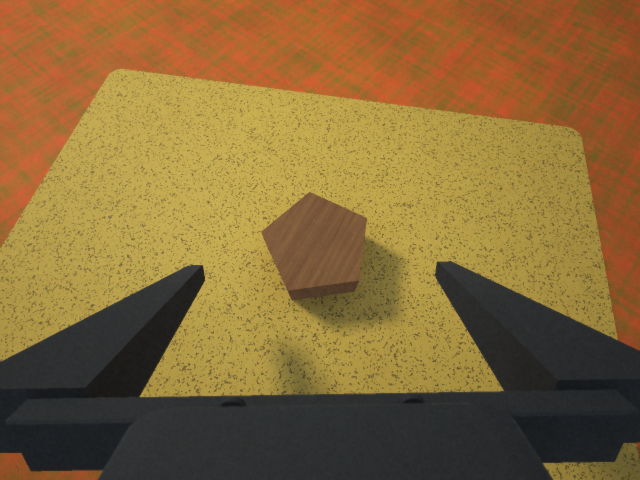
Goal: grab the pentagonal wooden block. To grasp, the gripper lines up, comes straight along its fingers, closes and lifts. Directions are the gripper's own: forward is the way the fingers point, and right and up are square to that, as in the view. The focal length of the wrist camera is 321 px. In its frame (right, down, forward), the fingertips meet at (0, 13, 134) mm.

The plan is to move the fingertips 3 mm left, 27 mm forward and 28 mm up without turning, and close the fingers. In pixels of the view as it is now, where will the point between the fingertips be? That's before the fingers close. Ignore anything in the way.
(311, 191)

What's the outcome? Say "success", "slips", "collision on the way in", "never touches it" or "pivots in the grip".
never touches it
